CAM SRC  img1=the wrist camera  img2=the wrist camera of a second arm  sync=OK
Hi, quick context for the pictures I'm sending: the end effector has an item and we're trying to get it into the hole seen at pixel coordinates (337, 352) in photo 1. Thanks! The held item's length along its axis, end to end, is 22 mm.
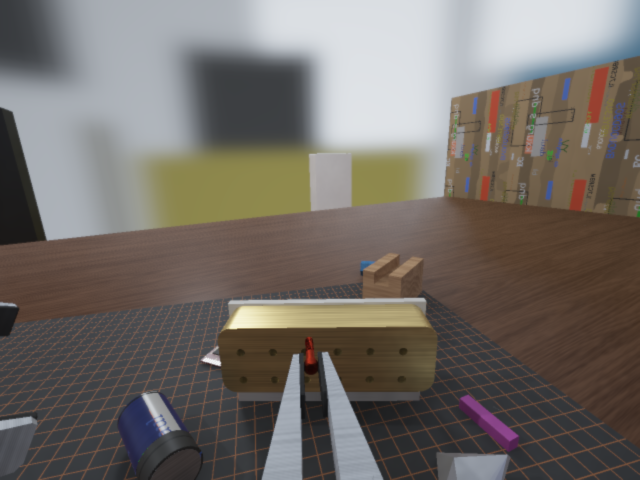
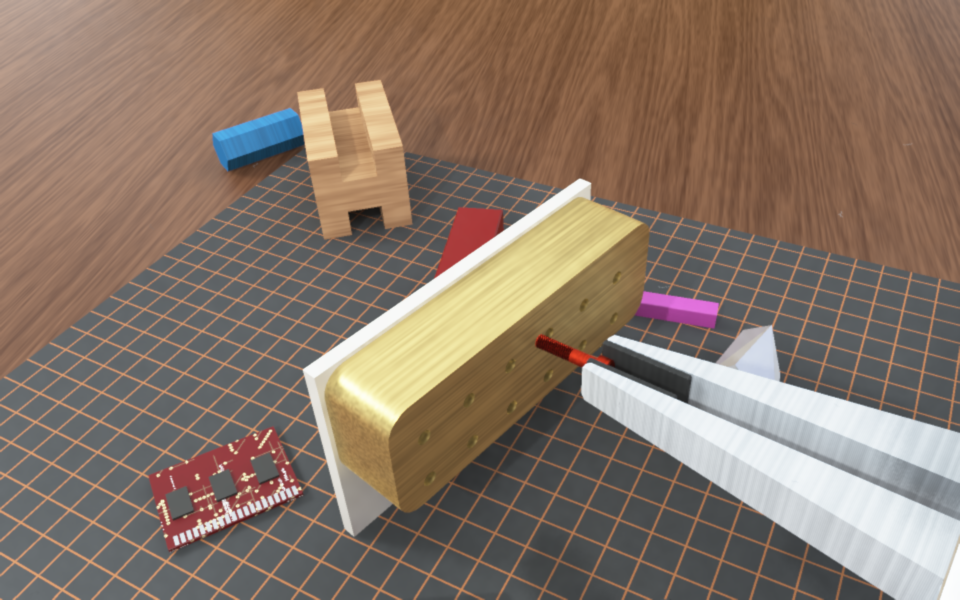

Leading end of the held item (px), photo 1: [308, 340]
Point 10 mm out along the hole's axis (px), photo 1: [338, 364]
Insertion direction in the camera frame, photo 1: [0.02, -0.26, 0.97]
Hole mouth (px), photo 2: [548, 334]
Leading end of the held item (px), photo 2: [538, 340]
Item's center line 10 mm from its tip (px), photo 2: [570, 354]
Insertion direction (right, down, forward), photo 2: [-0.74, -0.41, 0.54]
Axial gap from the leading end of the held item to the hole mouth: 7.9 mm
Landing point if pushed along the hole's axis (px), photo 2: [516, 328]
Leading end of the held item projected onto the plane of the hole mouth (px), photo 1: [309, 331]
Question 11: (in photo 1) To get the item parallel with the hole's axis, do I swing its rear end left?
Yes
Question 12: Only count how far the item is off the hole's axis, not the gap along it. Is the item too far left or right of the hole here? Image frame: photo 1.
left
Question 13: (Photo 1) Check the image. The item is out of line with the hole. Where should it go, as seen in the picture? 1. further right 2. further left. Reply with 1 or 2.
1
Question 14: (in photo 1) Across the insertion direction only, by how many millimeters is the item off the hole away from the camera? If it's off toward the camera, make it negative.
-11.7 mm
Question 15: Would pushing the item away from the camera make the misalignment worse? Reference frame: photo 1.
No
